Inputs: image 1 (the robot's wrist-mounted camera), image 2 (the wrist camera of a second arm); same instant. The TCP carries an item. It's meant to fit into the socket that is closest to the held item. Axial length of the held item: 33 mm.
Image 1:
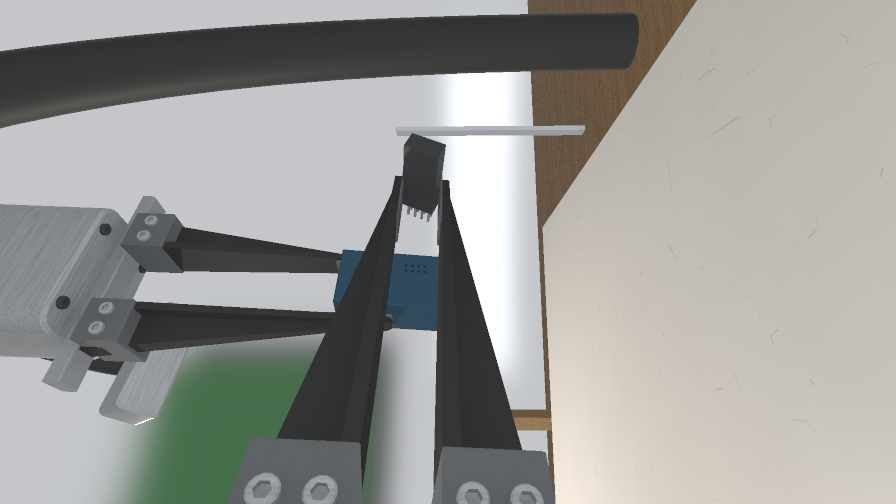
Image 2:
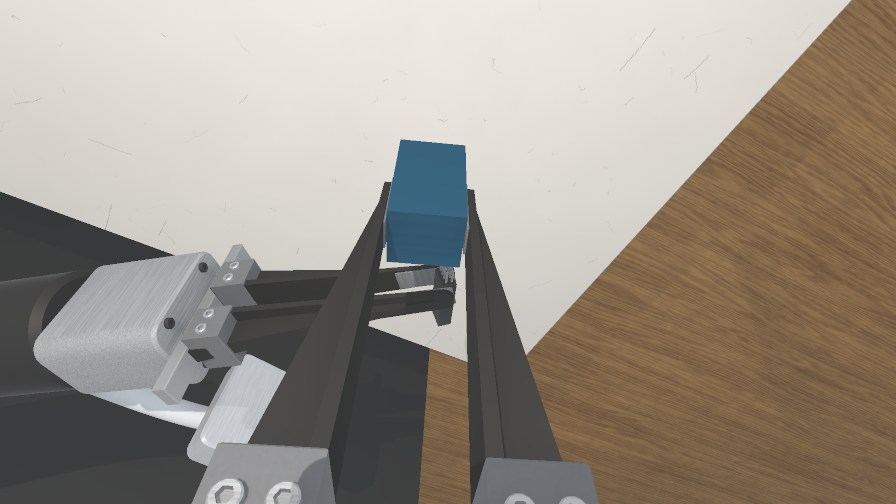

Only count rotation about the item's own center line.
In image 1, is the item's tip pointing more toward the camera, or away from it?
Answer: away

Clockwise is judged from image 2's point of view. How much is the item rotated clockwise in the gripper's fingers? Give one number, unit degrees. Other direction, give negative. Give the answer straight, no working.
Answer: -20

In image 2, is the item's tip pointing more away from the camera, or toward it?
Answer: toward
